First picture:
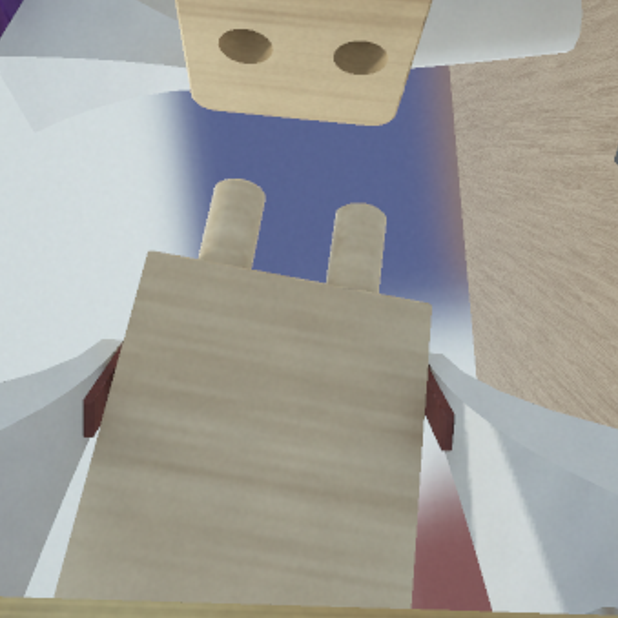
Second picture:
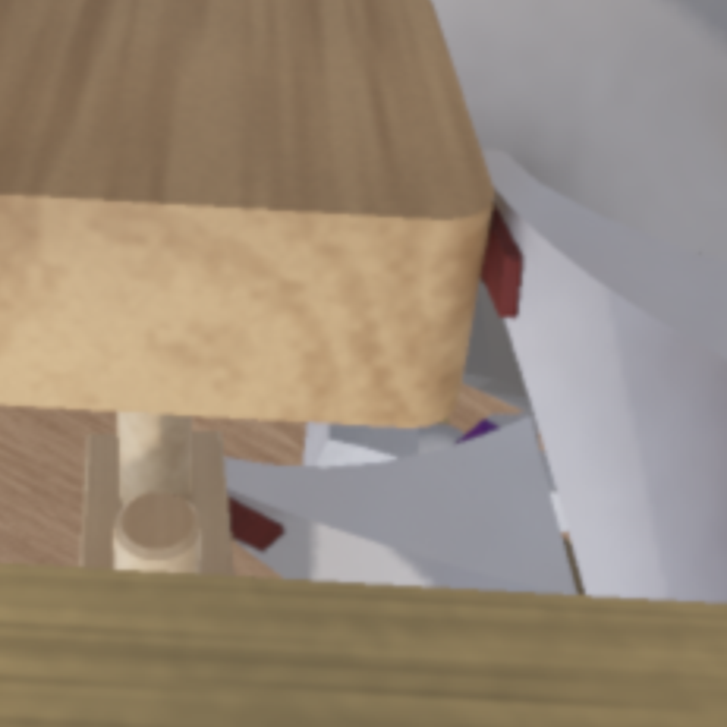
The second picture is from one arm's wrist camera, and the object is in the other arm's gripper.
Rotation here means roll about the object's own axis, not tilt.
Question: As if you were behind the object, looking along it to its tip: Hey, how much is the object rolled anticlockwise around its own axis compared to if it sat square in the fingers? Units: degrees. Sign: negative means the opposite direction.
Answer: -4.8
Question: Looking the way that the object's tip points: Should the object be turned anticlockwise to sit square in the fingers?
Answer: Yes
